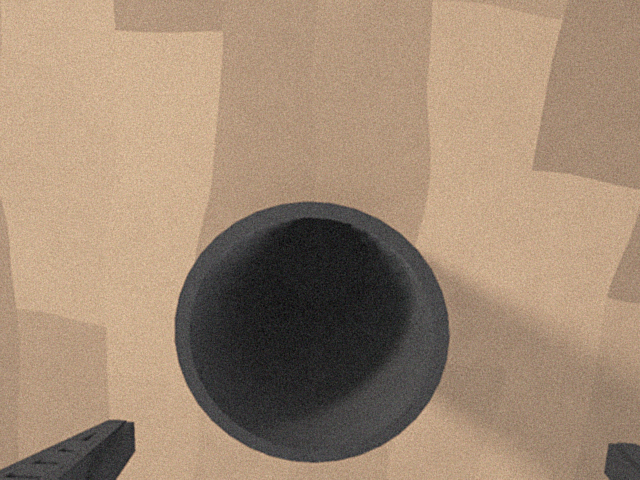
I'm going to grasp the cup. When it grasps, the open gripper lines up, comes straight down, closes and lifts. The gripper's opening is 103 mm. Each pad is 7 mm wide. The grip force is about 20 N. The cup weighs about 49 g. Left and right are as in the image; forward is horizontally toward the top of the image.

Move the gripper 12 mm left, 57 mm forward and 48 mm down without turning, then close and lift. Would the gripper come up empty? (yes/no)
yes

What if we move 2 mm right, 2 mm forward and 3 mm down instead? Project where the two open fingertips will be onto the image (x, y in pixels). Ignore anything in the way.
(147, 418) and (606, 439)

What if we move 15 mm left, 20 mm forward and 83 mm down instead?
(184, 264) and (445, 274)
